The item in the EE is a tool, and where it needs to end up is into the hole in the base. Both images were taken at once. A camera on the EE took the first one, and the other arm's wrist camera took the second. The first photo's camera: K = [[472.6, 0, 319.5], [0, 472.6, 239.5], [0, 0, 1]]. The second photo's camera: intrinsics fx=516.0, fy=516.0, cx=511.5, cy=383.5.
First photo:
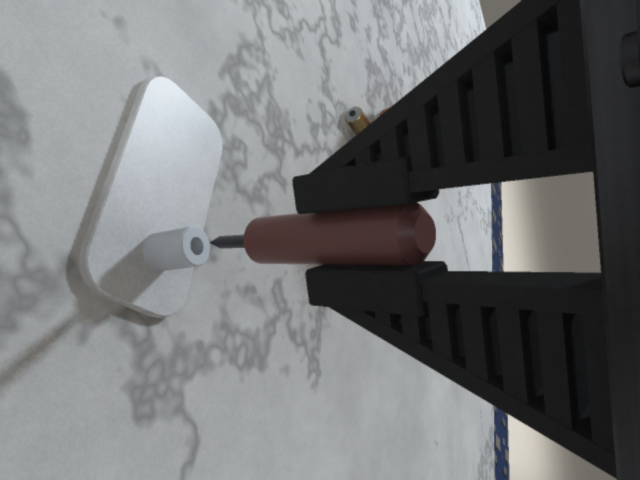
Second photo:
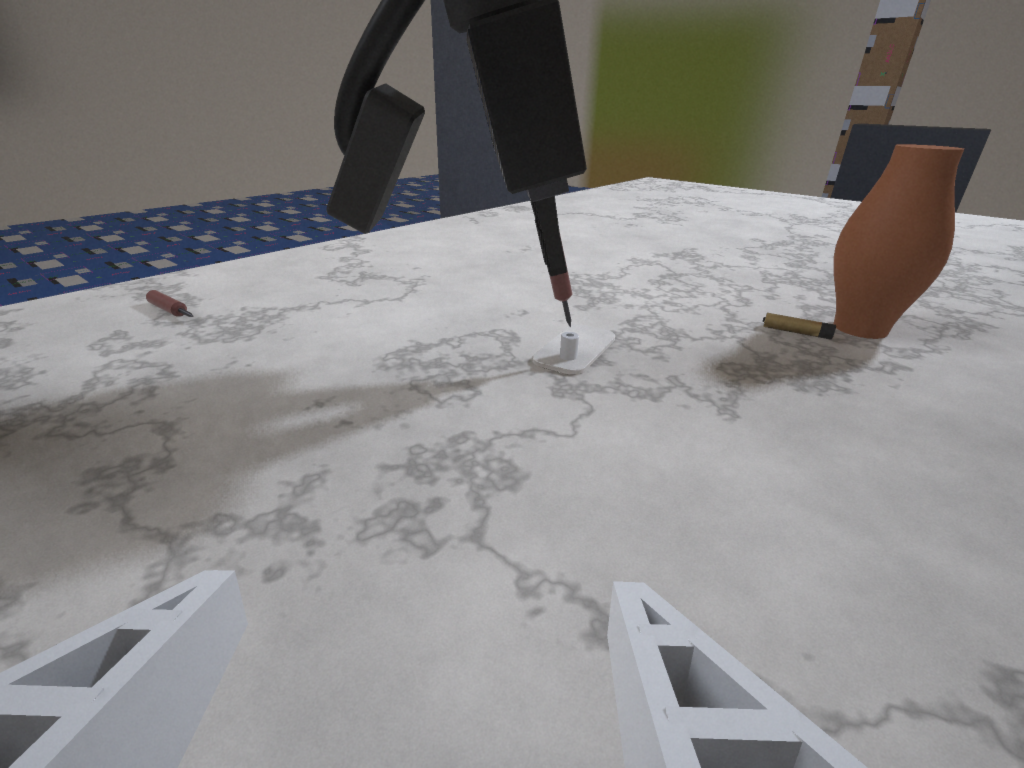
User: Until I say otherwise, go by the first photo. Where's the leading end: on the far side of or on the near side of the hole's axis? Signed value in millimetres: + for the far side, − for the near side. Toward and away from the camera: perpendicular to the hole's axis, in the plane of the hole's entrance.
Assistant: -0.2
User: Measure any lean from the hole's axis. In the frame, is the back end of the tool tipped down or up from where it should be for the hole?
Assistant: down
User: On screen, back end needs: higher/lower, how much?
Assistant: Higher, 4°
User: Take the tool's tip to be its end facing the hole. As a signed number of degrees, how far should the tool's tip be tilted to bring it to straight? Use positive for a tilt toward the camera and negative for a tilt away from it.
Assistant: +16°
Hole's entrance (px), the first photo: (197, 245)
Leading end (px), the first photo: (210, 242)
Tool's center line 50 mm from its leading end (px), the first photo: (363, 235)
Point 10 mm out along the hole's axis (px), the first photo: (226, 241)
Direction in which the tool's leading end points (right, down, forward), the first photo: [-0.72, 0.03, 0.70]
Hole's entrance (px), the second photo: (570, 335)
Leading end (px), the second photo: (570, 327)
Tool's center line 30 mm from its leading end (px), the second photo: (560, 281)
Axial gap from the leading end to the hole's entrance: 4.9 mm
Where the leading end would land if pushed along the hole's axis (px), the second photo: (569, 334)
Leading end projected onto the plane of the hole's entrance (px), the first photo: (196, 245)
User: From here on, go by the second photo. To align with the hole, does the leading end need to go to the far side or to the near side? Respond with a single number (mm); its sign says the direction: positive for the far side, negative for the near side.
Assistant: -0.2
